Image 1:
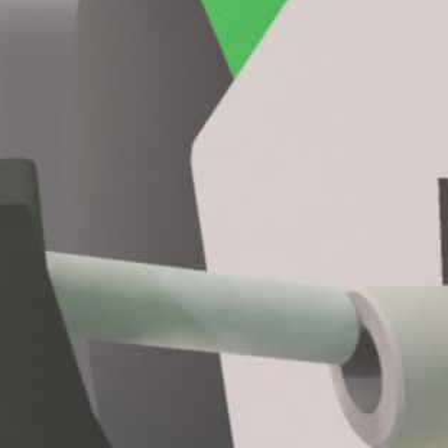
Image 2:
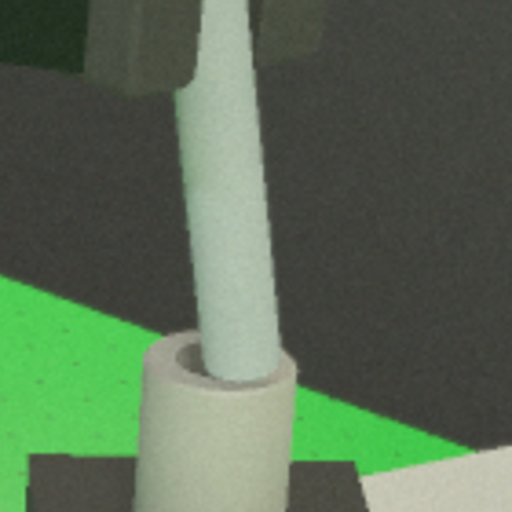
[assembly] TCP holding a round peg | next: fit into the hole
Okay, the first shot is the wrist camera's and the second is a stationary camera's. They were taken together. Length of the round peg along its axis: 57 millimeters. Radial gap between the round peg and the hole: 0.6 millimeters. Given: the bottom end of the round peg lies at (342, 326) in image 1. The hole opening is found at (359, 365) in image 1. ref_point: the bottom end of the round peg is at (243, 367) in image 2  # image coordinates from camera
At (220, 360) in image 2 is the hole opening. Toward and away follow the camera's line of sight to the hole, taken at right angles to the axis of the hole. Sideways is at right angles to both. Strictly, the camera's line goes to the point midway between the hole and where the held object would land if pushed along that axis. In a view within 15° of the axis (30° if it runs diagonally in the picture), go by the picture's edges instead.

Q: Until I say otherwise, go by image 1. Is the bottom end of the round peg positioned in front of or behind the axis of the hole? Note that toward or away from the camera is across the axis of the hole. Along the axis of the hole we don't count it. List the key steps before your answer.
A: Image 1: tip at (342, 326), hole at (359, 365)
Image 2: tip at (243, 367), hole at (220, 360)
Let g be the gap along the axis, d the offset away from image 1's camera, and s the offset downward in image 1
s ≈ -3.4 mm
In image 1 it looks 1.0 mm out along the axis: 0.91 g + 0.42 d + 0.01 s = 1.0
In image 2 it looks 2.1 mm across the axis (right is positive): 0.92 d - 0.38 s = 2.1
Solving: g = 0.7 mm, d = 0.9 mm
So: behind

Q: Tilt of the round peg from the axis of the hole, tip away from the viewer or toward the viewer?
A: away

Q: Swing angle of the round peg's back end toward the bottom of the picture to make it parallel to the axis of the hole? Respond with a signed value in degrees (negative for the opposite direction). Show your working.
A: Tip at (342, 326)
20 mm back along its center line: (147, 304)
If it were straight, that would be at (133, 329)
The difference has a component of 23.1 px toward the top of the picture
At about 11.56 px/mm, that's 23.1 / 11.56 = 2.0 mm
Its back end leans asin(2.0 / 20) = 6° that way, so its tip points toward the bottom of the picture
So: 6
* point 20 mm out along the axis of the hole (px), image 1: (146, 368)
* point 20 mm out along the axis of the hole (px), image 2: (234, 152)
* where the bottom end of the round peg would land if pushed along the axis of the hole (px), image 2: (242, 374)
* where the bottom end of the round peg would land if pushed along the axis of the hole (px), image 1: (349, 326)

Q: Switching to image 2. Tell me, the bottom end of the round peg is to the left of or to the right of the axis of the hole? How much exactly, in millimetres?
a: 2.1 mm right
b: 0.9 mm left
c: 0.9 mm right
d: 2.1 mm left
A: a

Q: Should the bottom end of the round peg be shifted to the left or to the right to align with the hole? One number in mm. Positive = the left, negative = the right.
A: 2.1
